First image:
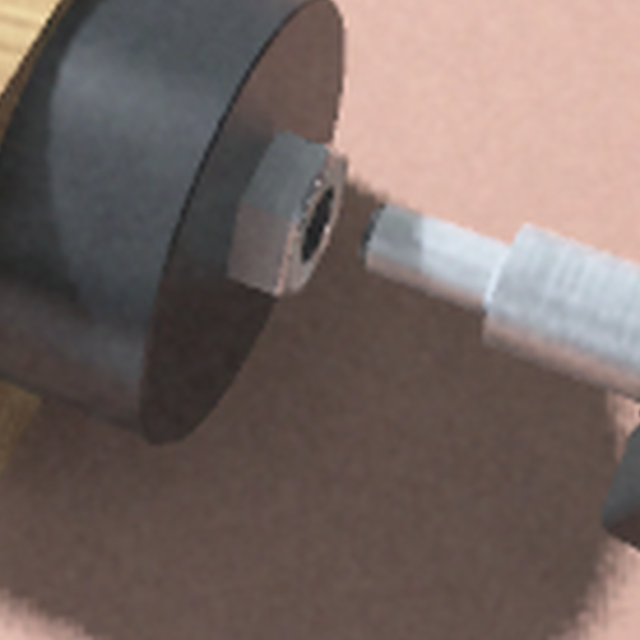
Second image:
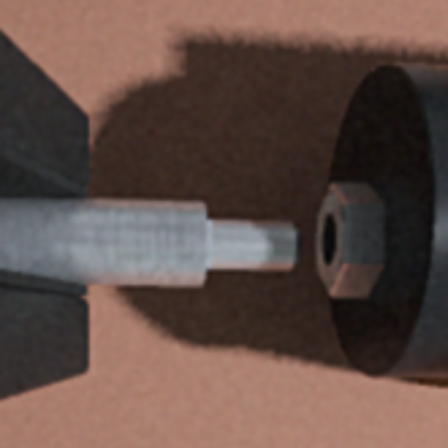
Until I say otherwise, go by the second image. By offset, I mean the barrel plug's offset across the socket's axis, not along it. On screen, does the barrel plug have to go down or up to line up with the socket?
Up
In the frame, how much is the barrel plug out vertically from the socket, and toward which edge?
1 mm, toward the bottom edge
